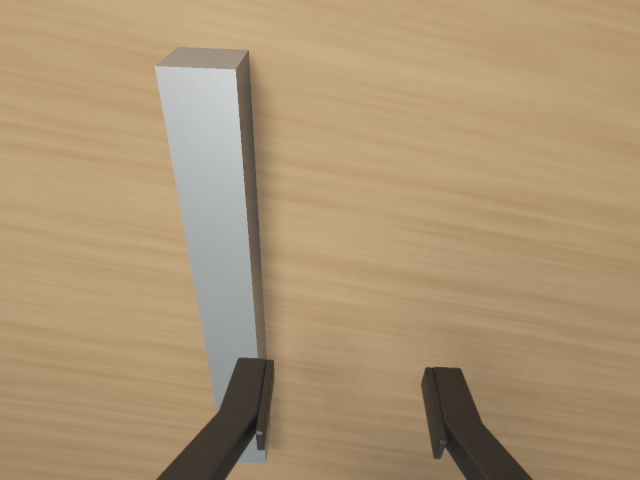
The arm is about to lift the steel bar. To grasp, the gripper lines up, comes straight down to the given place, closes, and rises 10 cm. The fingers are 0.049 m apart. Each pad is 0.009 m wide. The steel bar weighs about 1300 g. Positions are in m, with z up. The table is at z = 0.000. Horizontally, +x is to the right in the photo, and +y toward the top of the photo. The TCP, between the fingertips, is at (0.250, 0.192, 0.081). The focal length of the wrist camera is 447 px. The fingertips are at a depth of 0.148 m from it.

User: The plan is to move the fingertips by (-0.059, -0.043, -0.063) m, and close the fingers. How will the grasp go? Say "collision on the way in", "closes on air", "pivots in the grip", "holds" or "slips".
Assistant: holds
